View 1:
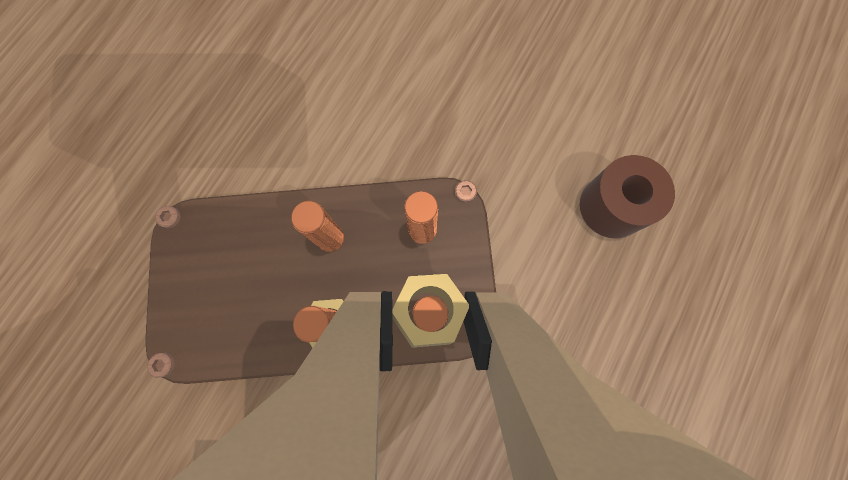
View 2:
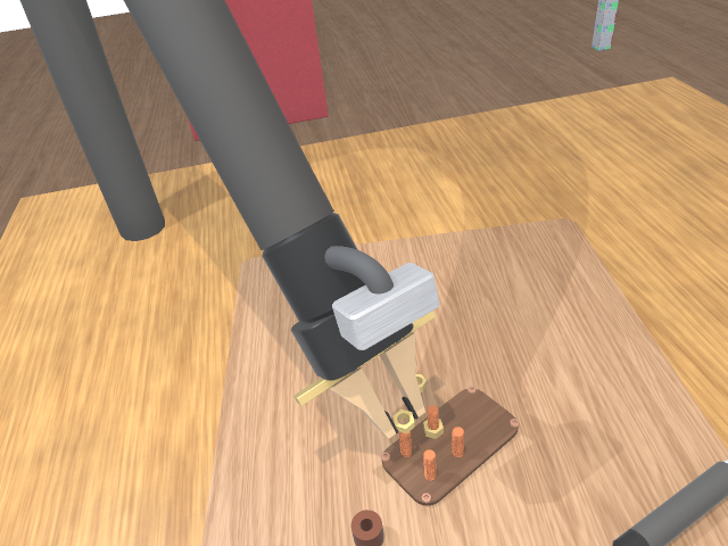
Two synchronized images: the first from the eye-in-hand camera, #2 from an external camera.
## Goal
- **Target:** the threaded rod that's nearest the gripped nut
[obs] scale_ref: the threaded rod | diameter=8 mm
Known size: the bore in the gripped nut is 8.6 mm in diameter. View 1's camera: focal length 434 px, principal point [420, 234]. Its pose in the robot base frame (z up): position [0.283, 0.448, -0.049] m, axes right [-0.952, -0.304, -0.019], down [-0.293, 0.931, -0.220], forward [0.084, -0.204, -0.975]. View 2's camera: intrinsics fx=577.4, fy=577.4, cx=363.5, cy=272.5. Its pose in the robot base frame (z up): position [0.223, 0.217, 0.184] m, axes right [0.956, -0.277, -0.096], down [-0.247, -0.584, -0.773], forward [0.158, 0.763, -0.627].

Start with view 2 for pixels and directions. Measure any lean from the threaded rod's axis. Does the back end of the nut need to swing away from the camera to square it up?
Yes
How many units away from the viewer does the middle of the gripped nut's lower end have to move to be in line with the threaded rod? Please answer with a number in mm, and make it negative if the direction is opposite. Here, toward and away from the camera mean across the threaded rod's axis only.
-0.6
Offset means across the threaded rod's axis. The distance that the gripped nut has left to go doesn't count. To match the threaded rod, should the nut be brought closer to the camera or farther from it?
Closer
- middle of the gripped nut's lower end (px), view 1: [427, 313]
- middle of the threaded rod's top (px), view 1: [430, 313]
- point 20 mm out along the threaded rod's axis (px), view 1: [431, 308]
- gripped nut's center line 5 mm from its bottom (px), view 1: [430, 310]
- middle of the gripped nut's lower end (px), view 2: [404, 424]
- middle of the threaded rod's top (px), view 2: [404, 431]
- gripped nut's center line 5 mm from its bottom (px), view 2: [403, 420]
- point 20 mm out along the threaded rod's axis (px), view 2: [402, 412]
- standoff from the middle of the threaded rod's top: 7.2 mm
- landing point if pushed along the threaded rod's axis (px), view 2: [404, 430]
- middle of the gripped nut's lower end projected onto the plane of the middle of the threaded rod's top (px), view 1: [427, 314]
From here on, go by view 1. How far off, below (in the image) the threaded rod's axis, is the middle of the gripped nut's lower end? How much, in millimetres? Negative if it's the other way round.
0.3
